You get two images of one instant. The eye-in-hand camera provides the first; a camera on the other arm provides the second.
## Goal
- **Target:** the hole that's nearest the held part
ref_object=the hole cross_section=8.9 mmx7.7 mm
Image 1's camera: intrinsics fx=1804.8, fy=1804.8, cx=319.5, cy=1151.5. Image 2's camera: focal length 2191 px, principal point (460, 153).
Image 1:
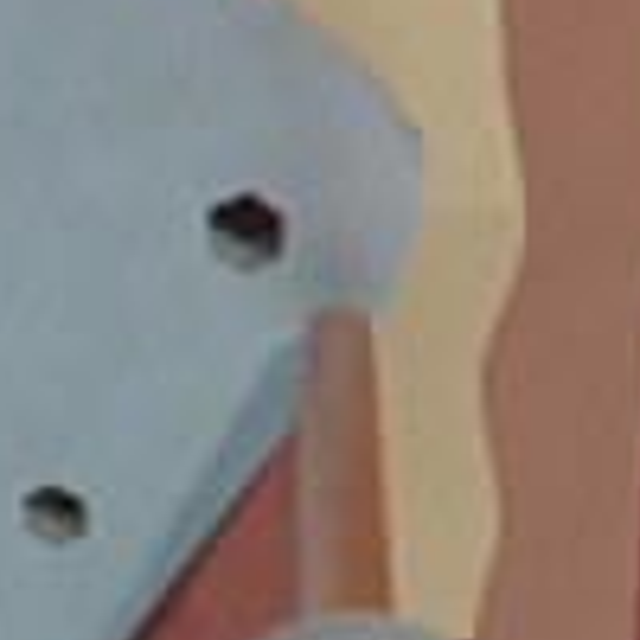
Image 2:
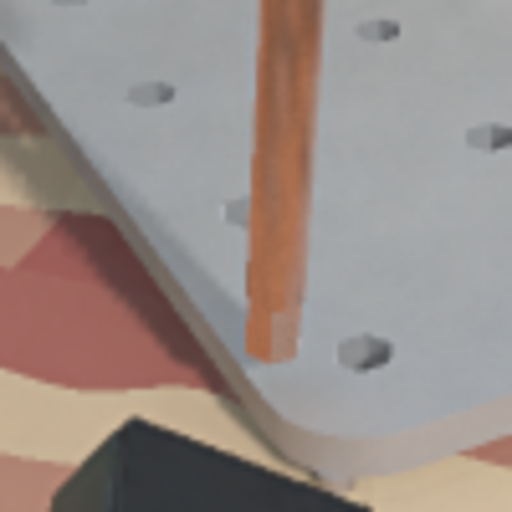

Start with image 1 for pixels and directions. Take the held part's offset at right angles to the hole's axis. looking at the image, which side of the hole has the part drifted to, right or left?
right
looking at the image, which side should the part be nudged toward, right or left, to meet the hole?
left
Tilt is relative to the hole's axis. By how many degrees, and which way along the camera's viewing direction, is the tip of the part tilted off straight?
9° away from the camera
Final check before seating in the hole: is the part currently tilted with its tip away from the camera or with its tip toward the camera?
It is tilted with its tip 9° away from the camera.
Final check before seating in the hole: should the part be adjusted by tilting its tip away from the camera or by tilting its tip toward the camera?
It should be adjusted by tilting its tip 9° toward the camera.
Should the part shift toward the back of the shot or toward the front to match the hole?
Toward the front
